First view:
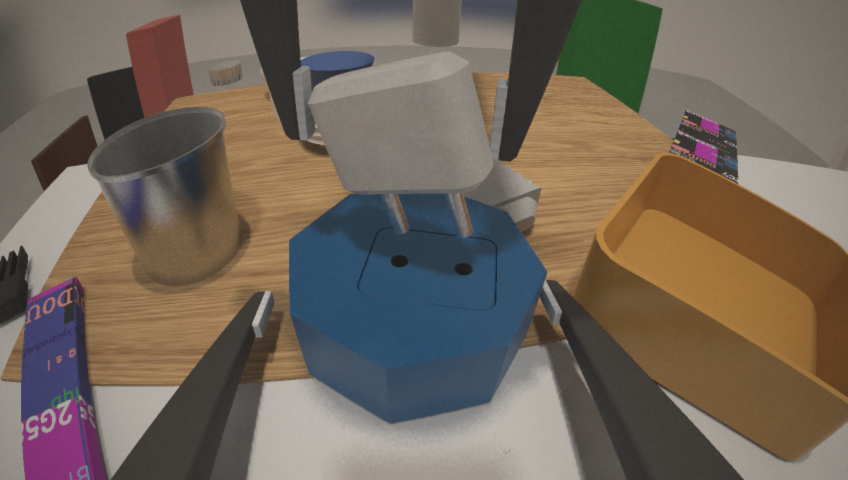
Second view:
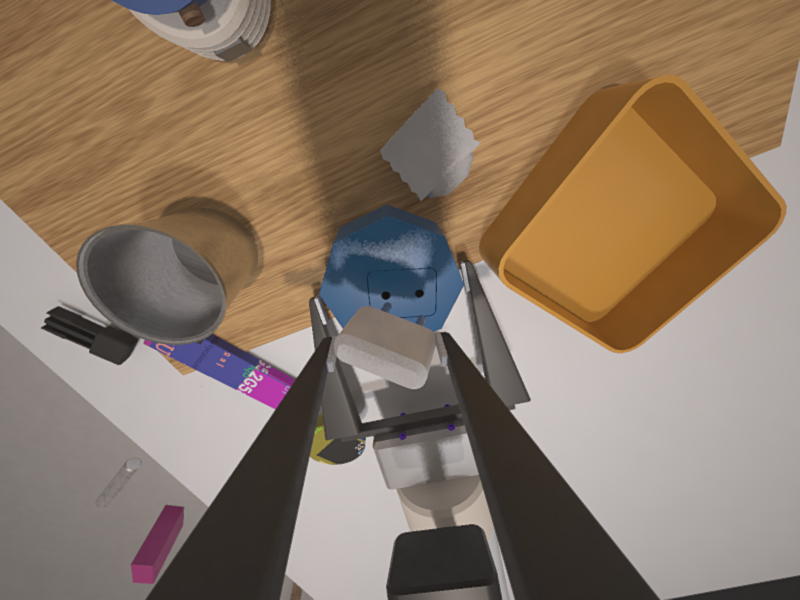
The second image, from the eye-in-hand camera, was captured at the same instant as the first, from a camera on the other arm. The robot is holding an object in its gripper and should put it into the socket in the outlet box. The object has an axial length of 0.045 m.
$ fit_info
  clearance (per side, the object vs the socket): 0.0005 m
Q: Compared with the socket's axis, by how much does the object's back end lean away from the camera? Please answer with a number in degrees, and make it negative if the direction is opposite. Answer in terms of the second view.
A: -4
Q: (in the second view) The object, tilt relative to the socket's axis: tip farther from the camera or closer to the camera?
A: Farther
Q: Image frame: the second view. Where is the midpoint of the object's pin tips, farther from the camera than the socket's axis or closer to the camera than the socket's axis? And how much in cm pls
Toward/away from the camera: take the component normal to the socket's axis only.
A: Farther, 0.27 cm
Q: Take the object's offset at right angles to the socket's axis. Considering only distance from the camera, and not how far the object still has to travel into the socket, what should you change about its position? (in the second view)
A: Move it closer to the camera
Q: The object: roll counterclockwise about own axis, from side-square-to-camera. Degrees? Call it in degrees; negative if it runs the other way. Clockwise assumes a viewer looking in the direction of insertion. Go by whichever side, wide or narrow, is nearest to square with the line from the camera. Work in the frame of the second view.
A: 8
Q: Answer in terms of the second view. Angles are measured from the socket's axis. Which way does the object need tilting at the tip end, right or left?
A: Left
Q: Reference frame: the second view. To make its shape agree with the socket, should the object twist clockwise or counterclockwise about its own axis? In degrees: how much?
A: Counterclockwise, 17°
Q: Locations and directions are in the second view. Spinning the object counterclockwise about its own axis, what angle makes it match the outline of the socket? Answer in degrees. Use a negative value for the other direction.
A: 17
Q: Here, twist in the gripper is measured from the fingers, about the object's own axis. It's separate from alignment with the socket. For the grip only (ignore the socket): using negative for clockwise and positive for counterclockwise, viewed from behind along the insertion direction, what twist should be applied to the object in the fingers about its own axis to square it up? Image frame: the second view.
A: 16°
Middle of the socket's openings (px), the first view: (431, 265)
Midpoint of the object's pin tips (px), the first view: (432, 232)
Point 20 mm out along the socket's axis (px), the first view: (434, 209)
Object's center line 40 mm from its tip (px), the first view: (384, 90)
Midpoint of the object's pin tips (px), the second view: (404, 311)
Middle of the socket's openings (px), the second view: (402, 294)
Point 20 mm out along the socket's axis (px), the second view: (405, 312)
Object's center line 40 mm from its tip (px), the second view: (381, 358)
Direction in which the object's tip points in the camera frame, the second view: [0.26, -0.45, 0.86]
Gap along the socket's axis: 1.43 cm
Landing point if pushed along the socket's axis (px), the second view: (403, 298)
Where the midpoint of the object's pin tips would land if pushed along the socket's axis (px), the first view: (430, 271)
